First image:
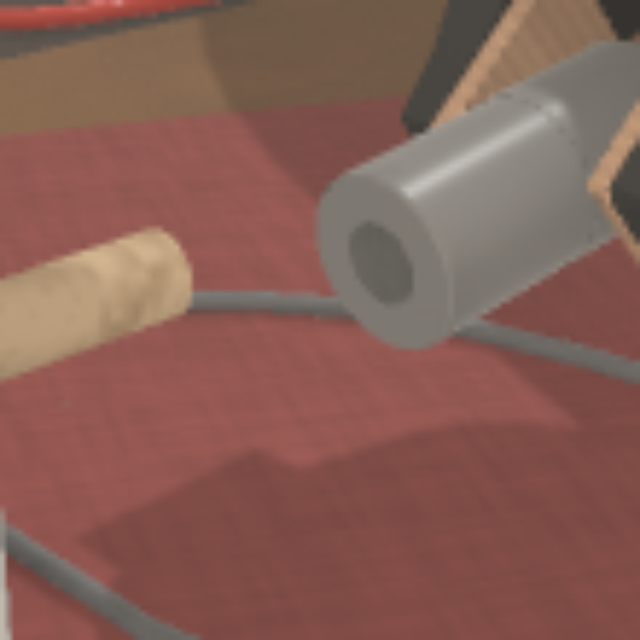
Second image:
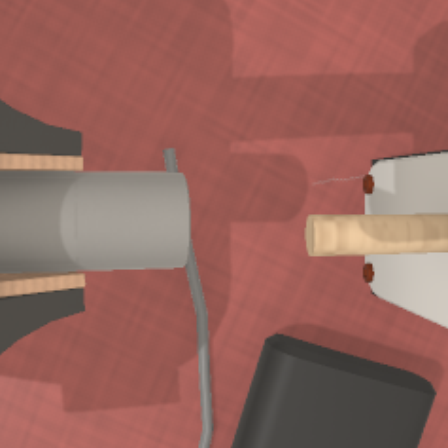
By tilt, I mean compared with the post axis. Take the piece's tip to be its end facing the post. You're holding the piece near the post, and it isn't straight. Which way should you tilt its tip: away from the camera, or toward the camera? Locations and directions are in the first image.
toward

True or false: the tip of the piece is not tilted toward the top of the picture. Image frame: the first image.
True

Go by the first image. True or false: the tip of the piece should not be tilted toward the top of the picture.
False

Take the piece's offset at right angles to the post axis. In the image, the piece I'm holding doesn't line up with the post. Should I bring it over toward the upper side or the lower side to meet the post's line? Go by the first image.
upper

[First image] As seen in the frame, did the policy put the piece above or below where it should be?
Below
